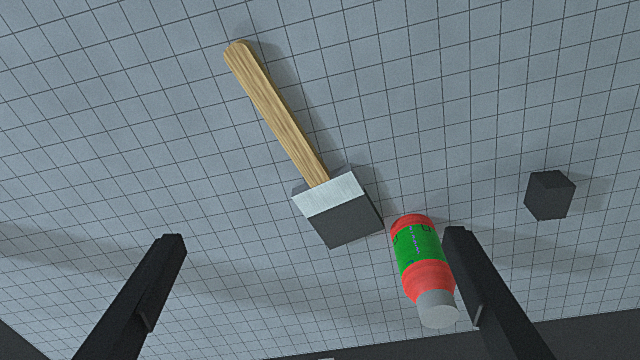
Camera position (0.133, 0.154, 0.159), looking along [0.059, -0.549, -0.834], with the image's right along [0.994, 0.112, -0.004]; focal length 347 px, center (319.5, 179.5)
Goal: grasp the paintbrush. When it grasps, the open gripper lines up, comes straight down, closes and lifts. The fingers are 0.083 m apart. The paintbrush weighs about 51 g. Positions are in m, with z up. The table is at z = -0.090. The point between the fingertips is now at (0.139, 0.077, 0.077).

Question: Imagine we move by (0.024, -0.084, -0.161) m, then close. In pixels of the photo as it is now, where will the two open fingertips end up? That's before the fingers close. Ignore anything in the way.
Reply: (285, 183) and (384, 180)

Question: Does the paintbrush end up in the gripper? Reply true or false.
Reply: true

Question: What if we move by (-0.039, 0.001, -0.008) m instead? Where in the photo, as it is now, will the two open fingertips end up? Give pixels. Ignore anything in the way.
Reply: (75, 213) and (322, 206)
